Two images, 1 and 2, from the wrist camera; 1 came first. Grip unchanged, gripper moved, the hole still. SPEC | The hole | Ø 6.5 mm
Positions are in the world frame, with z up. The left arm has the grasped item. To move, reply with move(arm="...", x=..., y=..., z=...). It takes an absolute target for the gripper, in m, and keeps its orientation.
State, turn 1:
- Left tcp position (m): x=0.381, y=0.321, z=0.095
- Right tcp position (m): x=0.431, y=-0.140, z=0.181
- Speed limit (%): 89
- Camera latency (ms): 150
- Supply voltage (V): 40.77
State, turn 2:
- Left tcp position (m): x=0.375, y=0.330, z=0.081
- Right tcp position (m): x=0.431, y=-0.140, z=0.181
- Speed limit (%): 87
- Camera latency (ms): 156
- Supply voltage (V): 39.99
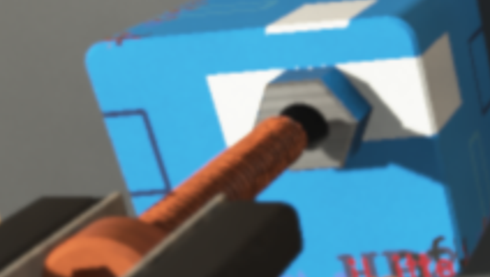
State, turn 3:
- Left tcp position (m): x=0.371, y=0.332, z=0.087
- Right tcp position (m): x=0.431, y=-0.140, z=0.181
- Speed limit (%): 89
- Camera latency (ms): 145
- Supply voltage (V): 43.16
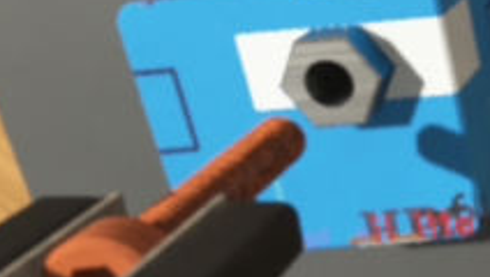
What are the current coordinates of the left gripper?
x=0.371, y=0.332, z=0.087
